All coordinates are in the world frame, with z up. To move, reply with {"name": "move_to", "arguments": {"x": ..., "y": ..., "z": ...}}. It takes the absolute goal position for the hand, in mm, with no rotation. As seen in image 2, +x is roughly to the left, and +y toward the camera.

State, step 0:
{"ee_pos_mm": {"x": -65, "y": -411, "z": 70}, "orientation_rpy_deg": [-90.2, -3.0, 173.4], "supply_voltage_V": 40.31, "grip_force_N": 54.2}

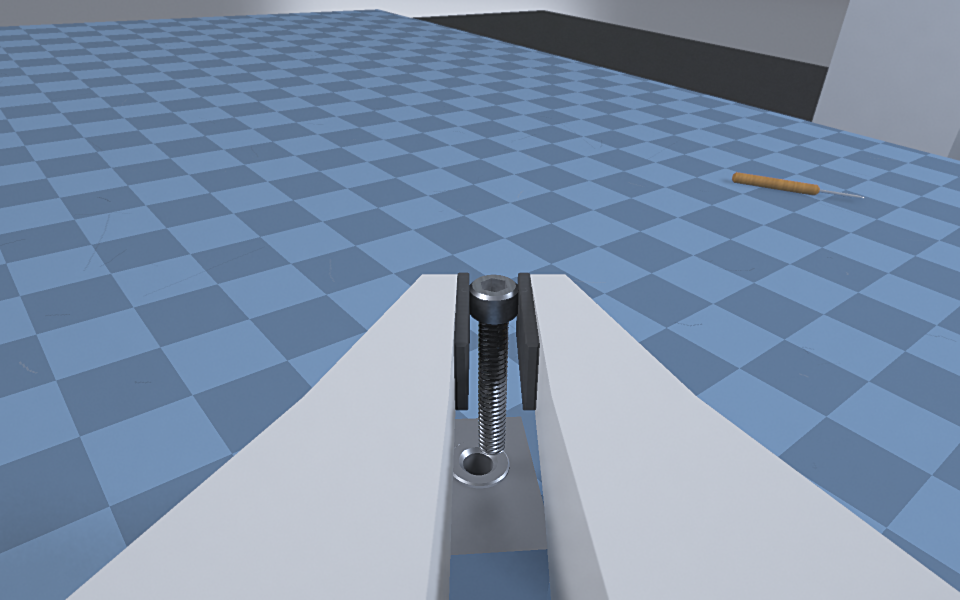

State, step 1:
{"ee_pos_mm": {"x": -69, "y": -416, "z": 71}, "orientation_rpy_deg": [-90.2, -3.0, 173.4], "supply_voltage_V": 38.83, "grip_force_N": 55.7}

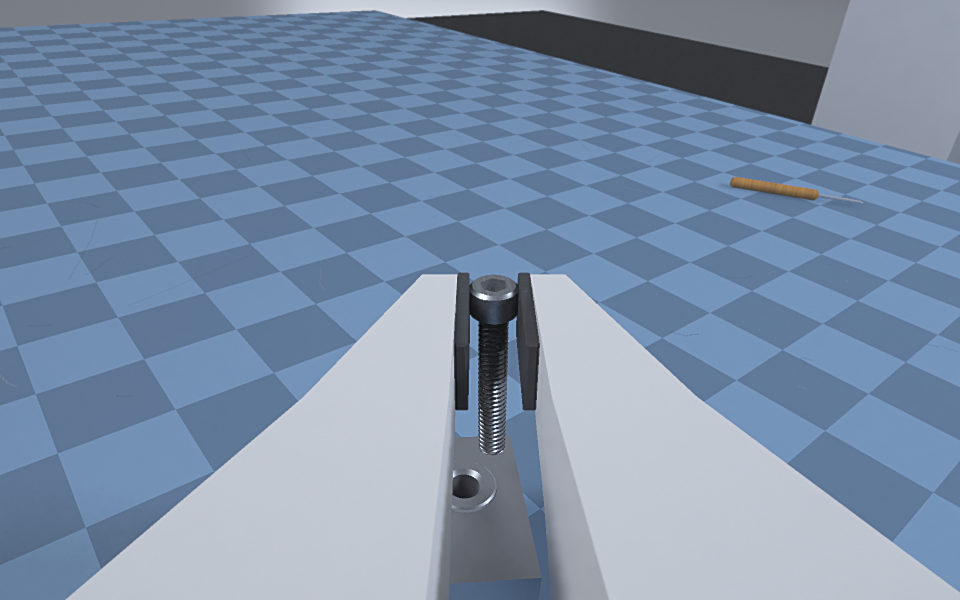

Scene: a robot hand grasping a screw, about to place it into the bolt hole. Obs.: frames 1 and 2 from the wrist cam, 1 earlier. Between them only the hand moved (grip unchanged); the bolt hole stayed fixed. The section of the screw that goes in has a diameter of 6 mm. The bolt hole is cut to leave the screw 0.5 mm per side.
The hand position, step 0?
{"x": -65, "y": -411, "z": 70}

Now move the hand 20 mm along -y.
{"name": "move_to", "arguments": {"x": -69, "y": -436, "z": 71}}
